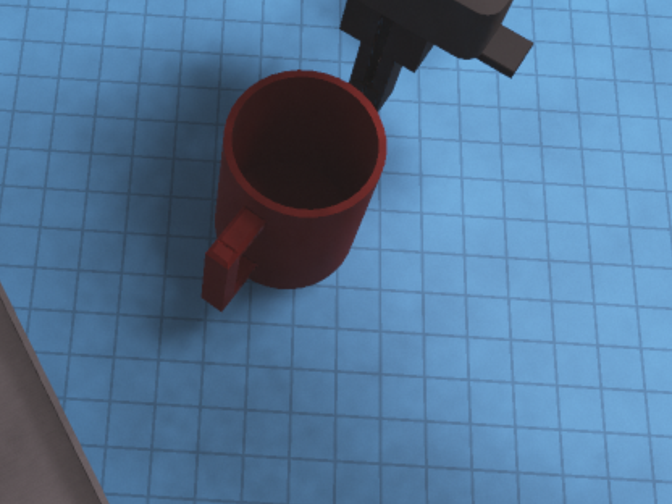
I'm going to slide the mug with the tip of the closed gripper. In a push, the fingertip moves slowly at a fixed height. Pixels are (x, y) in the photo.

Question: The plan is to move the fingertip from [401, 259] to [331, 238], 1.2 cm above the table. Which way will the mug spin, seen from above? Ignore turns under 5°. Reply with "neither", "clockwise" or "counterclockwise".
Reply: neither

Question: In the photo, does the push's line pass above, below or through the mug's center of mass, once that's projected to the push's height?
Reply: Through it

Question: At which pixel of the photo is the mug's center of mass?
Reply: [285, 200]

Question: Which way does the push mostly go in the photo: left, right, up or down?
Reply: left
